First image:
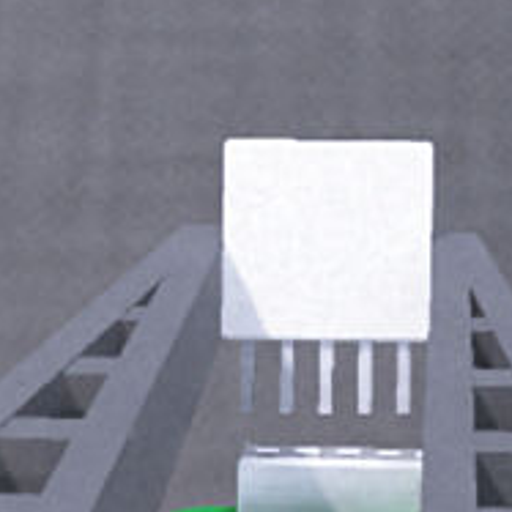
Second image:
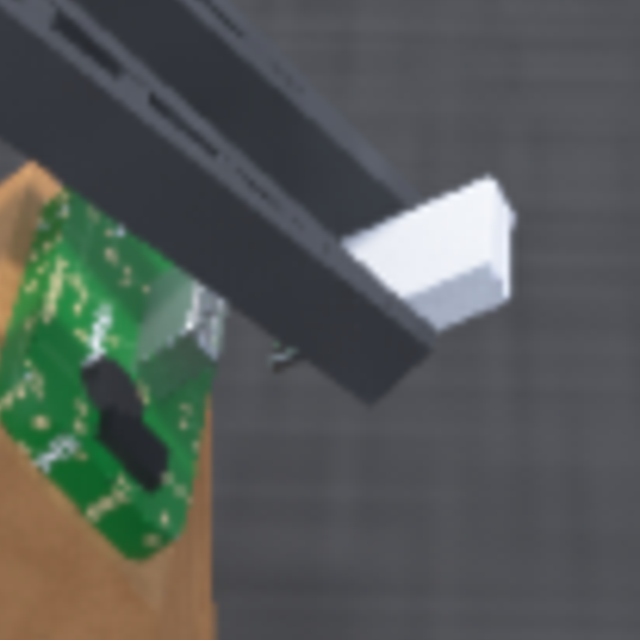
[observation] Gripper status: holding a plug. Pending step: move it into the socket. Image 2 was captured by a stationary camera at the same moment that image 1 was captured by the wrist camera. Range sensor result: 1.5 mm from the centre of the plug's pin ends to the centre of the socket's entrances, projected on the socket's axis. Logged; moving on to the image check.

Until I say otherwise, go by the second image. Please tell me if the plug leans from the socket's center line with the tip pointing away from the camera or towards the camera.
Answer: towards

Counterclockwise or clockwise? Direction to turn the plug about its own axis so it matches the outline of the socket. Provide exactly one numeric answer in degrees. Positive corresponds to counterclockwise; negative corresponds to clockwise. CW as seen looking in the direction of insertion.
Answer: 0

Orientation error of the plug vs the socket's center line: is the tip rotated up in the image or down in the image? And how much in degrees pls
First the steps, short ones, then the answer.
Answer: Tip at (277, 331)
20 mm back along its center line: (460, 254)
If it were straight, that would be at (434, 218)
The difference has a component of 44.4 px down in the image
At about 10.44 px/mm, that's 44.4 / 10.44 = 4.3 mm
Its back end leans asin(4.3 / 20) = 12° that way, so its tip points up in the image
Final answer: 12 deg up

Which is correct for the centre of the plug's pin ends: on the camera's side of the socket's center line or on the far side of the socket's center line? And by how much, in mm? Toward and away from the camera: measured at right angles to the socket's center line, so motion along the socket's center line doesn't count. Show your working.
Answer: The second image: tip at (277, 331), socket at (214, 298)
The first image: tip at (325, 413), socket at (347, 453)
Let g be the gap along the axis, d the offset away from the second image's camera, and s the offset downward in the second image
s ≈ 6.2 mm
In the second image it looks 3.1 mm out along the axis: 0.93 g + 0.36 d = 3.1
In the first image it looks -2.1 mm across the axis (right is positive): -0.93 d + 0.38 s = -2.1
Solving: g = 1.5 mm, d = 4.8 mm
Final answer: 4.8 mm to the far side
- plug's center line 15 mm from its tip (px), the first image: (328, 247)
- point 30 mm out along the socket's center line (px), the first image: (354, 106)
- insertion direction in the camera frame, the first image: [-0.03, 0.99, 0.13]
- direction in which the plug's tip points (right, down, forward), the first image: [-0.01, 0.99, -0.10]
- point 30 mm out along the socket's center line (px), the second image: (451, 125)
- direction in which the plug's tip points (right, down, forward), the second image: [-0.88, 0.42, 0.24]
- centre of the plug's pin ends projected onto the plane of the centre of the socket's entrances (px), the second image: (265, 340)
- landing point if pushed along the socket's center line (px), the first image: (325, 429)
